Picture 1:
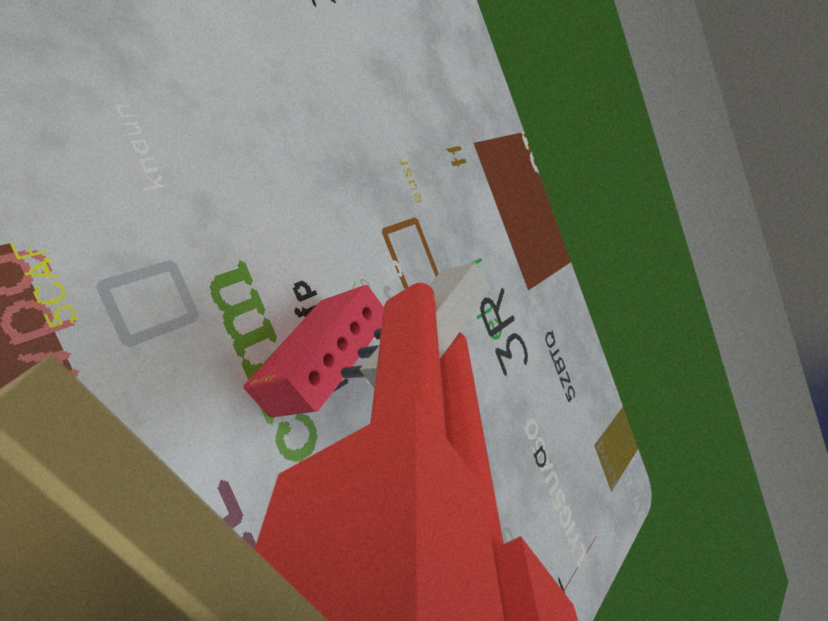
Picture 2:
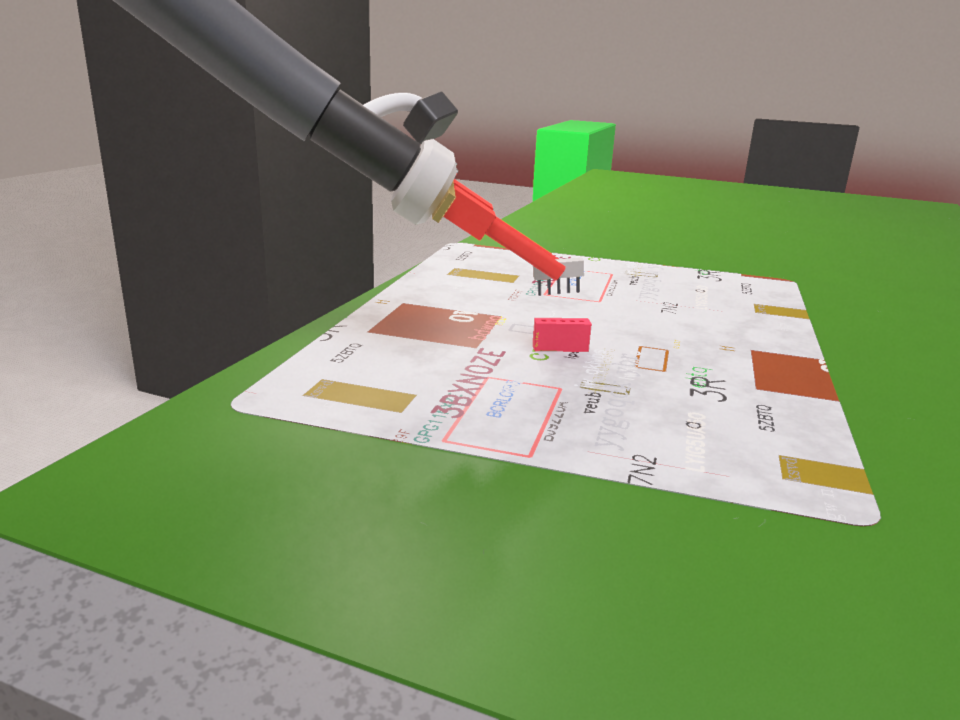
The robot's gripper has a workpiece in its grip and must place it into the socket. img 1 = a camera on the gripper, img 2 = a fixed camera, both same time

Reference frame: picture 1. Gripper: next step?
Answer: Swing the workpiece's rear end 3.5° toward the top of the picture and 5.0° to the far side, pivoting on its leading end. Move the workpiece 5.6 mm to the far side. Then slide it straight in.
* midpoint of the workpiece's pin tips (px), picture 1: (378, 334)
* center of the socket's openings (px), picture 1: (343, 343)
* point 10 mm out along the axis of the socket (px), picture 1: (363, 338)
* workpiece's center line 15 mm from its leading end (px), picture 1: (412, 328)
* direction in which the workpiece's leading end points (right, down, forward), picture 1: [-0.67, 0.13, 0.73]
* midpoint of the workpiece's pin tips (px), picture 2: (558, 293)
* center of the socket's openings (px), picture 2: (562, 320)
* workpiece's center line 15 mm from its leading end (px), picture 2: (558, 276)
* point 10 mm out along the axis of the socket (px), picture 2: (563, 309)
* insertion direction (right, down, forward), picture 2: [-0.04, 0.92, 0.39]
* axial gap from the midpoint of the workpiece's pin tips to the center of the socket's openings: 22.8 mm
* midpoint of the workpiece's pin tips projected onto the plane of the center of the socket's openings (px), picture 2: (556, 319)
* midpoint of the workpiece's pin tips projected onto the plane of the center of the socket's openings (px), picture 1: (329, 346)
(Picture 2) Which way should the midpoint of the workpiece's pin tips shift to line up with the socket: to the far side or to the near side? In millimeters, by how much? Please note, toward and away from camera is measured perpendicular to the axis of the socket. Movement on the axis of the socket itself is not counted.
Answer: 2.0 mm to the near side
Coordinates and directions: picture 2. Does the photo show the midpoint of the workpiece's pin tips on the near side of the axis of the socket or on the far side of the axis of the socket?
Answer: far side
